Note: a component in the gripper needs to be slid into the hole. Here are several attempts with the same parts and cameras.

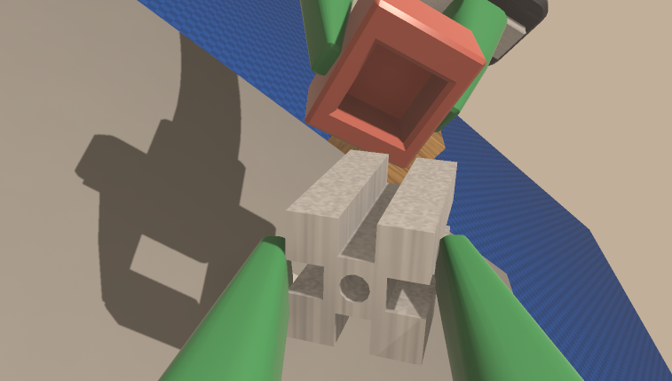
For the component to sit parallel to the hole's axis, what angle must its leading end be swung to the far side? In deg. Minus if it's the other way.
-21

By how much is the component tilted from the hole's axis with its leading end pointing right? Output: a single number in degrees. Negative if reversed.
13

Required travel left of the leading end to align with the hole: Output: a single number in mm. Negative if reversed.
-2

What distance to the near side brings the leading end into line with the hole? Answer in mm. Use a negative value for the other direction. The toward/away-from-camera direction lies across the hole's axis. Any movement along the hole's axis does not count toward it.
3
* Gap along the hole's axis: 58 mm

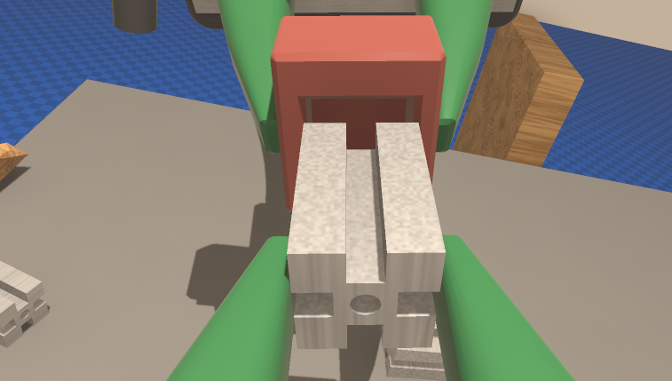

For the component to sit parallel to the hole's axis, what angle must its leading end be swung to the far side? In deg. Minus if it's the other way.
0

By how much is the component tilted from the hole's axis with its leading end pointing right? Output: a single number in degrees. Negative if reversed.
0

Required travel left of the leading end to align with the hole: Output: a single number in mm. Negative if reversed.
0

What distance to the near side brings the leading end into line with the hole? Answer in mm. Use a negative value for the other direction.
0
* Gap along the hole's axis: 11 mm

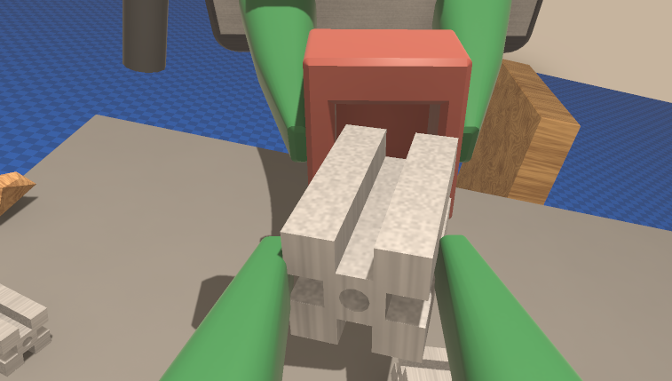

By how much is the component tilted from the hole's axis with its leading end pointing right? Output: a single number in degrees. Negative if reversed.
16

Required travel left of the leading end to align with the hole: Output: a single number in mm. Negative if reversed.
3

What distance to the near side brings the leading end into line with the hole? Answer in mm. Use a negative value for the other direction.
1
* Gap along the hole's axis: 13 mm
